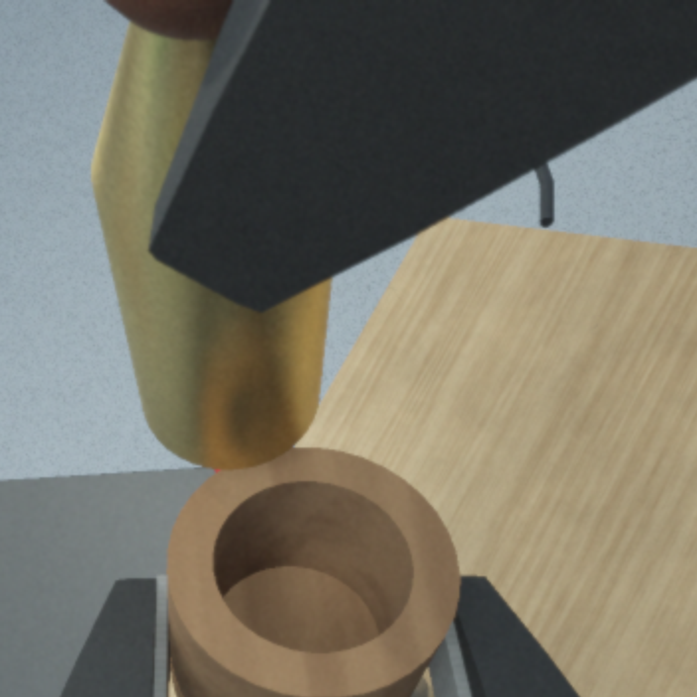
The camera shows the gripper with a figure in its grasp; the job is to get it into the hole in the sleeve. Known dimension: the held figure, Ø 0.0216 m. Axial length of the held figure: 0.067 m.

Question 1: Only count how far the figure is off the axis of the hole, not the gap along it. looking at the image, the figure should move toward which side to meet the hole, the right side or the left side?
the right side
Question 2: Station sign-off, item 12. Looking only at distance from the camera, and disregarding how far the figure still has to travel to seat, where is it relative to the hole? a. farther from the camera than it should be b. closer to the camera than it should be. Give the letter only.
a
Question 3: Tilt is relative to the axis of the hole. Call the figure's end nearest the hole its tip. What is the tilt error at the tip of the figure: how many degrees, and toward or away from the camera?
8° away from the camera
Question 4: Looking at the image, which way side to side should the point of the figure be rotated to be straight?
Left
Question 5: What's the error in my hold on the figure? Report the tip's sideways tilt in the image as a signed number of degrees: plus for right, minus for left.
3°
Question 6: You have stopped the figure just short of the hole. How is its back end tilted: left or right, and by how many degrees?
Left, 3°
